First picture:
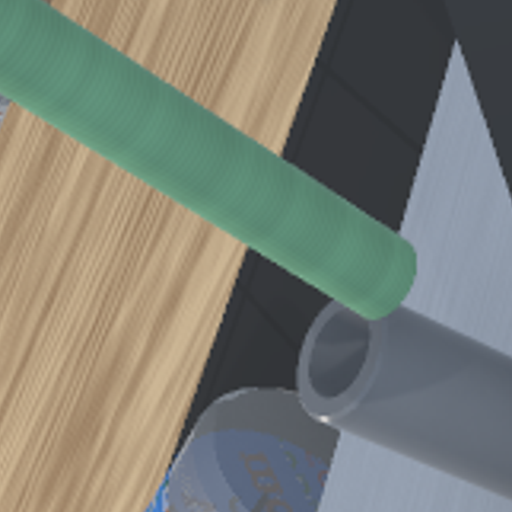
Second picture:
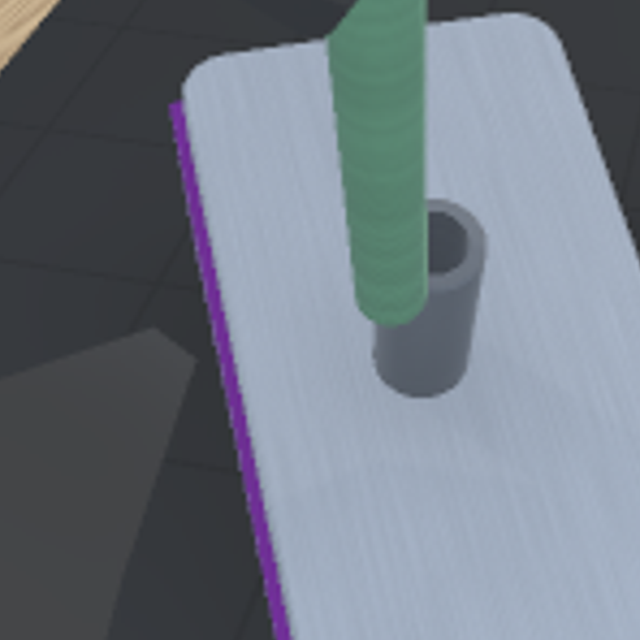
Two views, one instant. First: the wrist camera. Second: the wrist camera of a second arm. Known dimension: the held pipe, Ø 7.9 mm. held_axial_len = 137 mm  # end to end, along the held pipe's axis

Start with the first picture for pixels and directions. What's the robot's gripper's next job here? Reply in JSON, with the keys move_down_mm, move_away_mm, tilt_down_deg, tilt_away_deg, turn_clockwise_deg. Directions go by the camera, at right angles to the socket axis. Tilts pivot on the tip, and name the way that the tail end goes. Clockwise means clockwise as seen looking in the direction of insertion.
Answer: {"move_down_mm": 7.8, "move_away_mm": 5.0, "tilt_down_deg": 5, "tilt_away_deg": 3, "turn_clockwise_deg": 0}
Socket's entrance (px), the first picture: (339, 352)
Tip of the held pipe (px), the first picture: (385, 278)
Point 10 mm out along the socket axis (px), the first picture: (260, 317)
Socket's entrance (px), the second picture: (432, 242)
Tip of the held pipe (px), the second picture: (391, 292)
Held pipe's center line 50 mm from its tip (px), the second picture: (376, 31)
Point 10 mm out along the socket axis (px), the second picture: (437, 194)
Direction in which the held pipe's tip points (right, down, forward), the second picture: [-0.06, 0.40, 0.91]
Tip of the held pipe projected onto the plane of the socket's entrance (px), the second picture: (390, 302)
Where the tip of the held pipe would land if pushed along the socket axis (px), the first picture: (401, 286)
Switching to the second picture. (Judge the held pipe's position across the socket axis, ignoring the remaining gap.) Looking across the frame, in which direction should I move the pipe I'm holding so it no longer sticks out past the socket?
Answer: To the right.
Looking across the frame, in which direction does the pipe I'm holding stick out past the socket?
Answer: To the left.
